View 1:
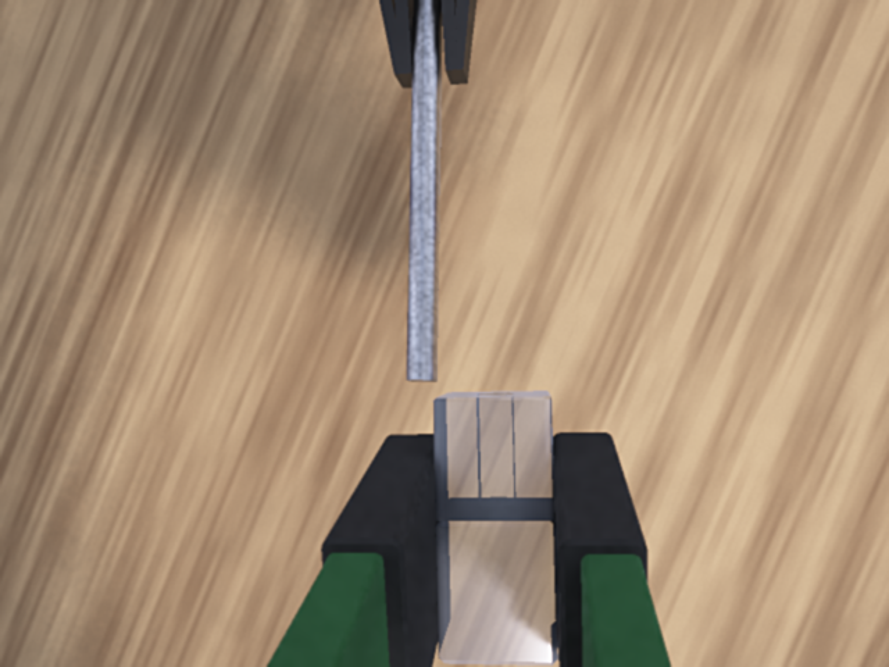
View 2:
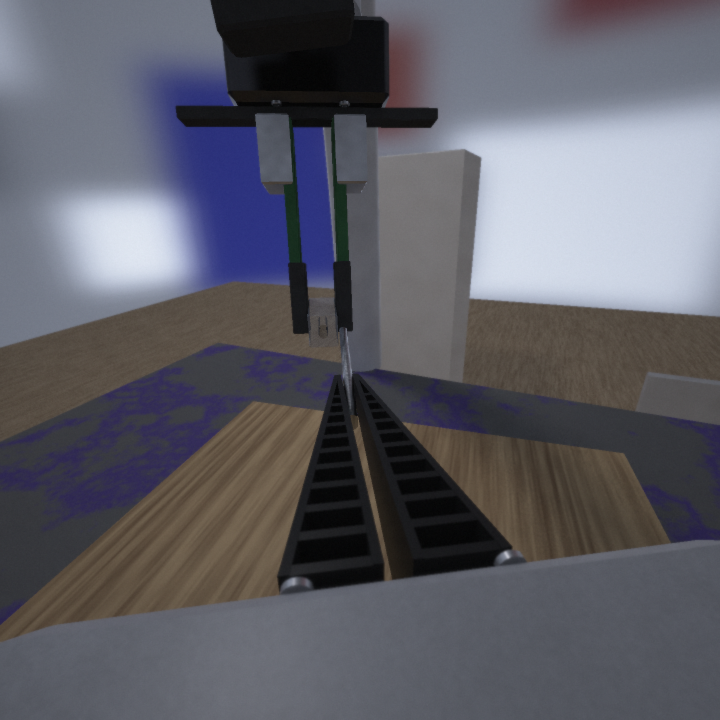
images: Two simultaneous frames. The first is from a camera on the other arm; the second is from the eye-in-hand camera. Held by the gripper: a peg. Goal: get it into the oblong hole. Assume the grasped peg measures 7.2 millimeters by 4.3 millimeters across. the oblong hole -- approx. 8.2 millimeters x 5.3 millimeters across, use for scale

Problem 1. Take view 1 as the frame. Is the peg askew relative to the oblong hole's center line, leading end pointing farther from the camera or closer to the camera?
closer
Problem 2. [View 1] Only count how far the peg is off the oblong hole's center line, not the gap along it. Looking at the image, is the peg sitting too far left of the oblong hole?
Yes
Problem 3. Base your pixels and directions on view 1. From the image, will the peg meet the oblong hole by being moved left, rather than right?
No
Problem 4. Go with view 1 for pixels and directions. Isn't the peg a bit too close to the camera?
No
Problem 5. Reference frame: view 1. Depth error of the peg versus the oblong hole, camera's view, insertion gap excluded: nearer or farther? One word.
farther
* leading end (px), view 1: [421, 381]
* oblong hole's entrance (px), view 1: [495, 394]
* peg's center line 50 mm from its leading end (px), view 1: [427, 60]
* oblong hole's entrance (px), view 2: [323, 331]
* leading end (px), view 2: [343, 332]
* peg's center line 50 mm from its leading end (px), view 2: [348, 382]
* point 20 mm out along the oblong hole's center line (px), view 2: [324, 345]
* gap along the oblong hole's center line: 2.1 mm
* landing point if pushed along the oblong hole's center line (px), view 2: [342, 331]
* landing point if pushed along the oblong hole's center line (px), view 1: [422, 395]
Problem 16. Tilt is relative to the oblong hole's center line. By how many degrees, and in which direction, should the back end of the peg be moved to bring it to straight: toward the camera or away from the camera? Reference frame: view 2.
5°, toward the camera
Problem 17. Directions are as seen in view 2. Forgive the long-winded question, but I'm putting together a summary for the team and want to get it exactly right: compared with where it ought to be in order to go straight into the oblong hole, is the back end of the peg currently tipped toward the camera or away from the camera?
Away
